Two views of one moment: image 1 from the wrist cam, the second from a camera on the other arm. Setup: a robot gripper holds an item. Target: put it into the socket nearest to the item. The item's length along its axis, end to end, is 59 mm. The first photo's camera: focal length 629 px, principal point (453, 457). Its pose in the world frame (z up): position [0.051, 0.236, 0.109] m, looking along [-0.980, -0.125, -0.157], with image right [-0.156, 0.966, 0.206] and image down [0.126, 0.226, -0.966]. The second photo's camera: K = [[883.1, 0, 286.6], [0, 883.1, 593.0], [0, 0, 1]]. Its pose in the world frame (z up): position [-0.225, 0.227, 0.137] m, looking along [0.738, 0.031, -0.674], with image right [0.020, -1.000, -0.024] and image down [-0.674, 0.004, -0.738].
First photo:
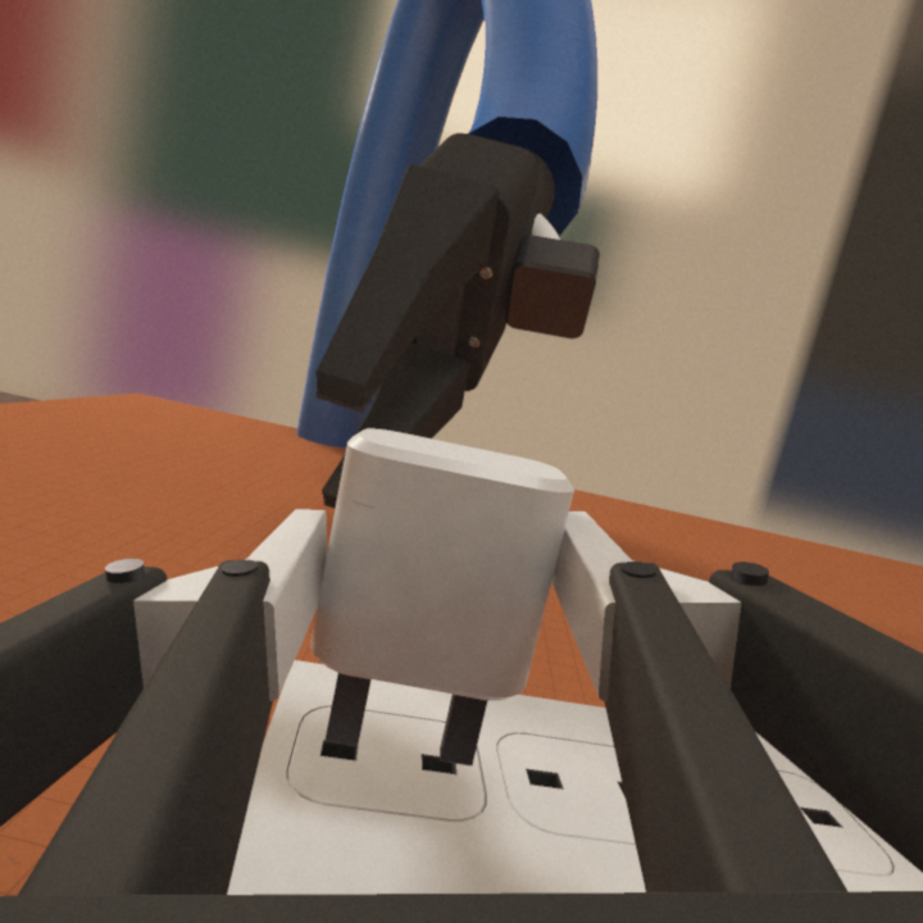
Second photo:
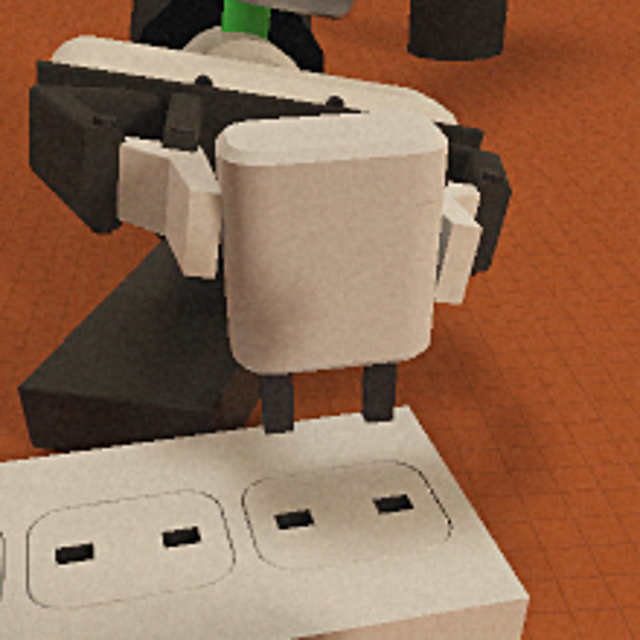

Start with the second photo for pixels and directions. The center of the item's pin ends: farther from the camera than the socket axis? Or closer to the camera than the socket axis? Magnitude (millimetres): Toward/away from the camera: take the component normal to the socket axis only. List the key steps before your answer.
The second photo: tip at (328, 424), socket at (344, 511)
The first photo: tip at (399, 748), socket at (389, 757)
Let g be the gap along the axis, d the offset away from the second photo's camera, and s the offset to the right in the second photo
s ≈ -3.8 mm
In the second photo it looks 18.9 mm out along the axis: 0.8 g + 0.6 d + 0.01 s = 18.9
In the first photo it looks 1.8 mm out along the axis: 0.82 g - 0.57 d + 0.09 s = 1.8
Solving: g = 12.7 mm, d = 14.6 mm
So: 14.6 mm farther

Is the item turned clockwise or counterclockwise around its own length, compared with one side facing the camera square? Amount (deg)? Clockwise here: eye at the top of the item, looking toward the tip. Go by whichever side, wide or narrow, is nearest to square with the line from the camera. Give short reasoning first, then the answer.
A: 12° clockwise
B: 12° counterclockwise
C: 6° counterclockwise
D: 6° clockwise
Across its tip, its midline runs from (263, 431) to (391, 417)
Square to the camera, that would run from (263, 424) to (393, 424)
So it's rolled about 12° counterclockwise
So: B

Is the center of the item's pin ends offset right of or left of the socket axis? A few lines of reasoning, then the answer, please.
Tip at (328, 424), socket at (344, 511)
Gap along the axis ≈ 12.7 mm
Pushed straight in, it lands at (327, 472)
Its miss has a component of 17.1 px left
Scale that way ≈ 4.53 px/mm
Offset = 17.1 / 4.53 = 3.8 mm
So: Left
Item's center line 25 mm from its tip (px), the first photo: (425, 628)
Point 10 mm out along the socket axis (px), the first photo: (398, 716)
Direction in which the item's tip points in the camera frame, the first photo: [-0.21, 0.97, 0.16]
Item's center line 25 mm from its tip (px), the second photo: (329, 315)
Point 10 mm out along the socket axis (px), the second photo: (345, 473)
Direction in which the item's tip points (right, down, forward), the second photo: [0.02, 0.74, 0.67]
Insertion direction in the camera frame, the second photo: [0.02, 0.74, 0.67]
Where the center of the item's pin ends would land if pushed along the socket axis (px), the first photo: (386, 807)

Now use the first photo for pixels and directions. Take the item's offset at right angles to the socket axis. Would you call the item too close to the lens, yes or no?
Yes

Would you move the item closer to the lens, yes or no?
No
